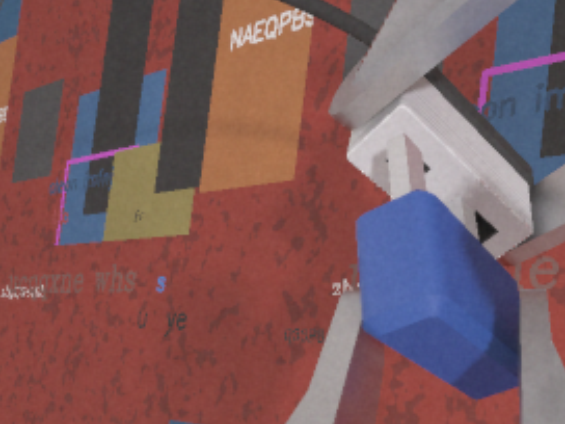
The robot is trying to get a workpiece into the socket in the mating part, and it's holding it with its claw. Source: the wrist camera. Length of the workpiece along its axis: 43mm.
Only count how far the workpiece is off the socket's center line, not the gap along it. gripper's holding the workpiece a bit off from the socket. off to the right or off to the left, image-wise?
to the left

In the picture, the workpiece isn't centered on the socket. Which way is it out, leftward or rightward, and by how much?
Leftward, 2.6 mm

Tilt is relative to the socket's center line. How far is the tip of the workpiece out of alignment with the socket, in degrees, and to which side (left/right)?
8.0 degrees, left

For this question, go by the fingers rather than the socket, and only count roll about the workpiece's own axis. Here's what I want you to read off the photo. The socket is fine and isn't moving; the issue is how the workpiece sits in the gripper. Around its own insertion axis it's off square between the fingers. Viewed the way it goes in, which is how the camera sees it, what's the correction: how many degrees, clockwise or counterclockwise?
25.3 degrees clockwise

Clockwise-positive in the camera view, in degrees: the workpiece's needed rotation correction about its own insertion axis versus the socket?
-13.3°

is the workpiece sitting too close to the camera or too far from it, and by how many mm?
too close to the camera, 7.7 mm

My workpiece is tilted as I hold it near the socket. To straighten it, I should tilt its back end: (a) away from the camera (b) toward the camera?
b

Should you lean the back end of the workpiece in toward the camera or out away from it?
toward
